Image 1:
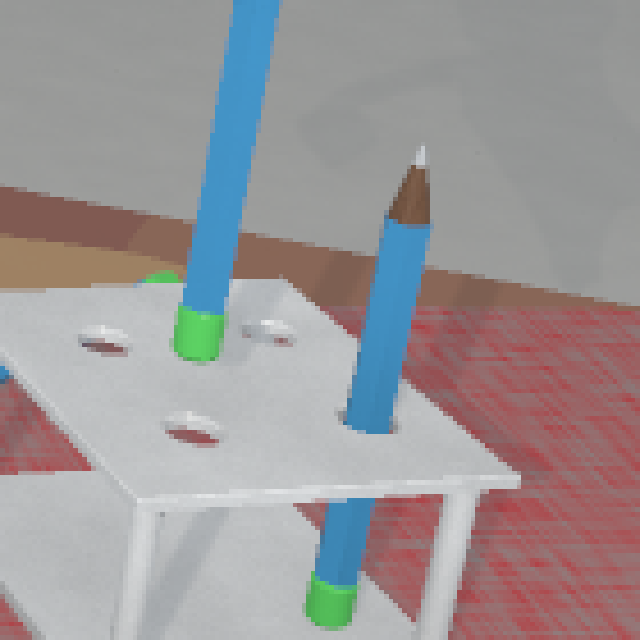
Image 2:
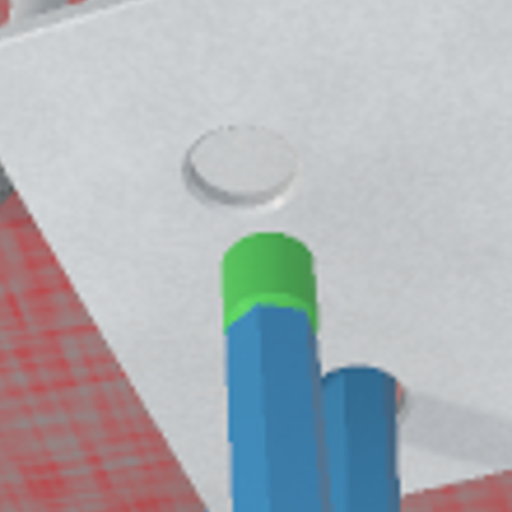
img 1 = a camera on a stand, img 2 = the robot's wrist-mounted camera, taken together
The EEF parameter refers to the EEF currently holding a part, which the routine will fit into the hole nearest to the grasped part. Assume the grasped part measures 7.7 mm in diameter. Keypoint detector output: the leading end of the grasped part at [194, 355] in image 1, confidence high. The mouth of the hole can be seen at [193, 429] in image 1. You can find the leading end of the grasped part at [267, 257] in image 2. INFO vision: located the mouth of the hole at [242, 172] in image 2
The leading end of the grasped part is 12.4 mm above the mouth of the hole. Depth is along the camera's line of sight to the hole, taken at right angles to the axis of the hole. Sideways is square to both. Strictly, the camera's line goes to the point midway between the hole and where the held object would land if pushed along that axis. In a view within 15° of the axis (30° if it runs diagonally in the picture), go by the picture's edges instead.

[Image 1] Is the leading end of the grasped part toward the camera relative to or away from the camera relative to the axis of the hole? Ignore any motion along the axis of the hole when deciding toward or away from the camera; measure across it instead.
Away

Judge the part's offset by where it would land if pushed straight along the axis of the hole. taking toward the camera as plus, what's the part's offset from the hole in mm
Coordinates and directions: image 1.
-2.0 mm

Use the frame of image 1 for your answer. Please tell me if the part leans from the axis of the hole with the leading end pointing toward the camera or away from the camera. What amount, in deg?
Toward, 3 degrees

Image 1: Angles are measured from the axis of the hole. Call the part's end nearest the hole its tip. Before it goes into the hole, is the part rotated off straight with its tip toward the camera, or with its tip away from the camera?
It's rotated with its tip toward the camera.
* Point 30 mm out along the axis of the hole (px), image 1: [222, 266]
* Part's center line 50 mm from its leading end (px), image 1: [245, 69]
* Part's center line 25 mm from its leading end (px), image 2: [281, 490]
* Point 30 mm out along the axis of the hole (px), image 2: [234, 426]
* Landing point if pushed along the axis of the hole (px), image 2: [269, 160]
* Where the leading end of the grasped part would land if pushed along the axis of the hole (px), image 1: [183, 421]

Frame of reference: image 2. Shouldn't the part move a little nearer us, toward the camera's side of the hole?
No

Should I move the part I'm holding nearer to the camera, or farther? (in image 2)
I should move it farther.
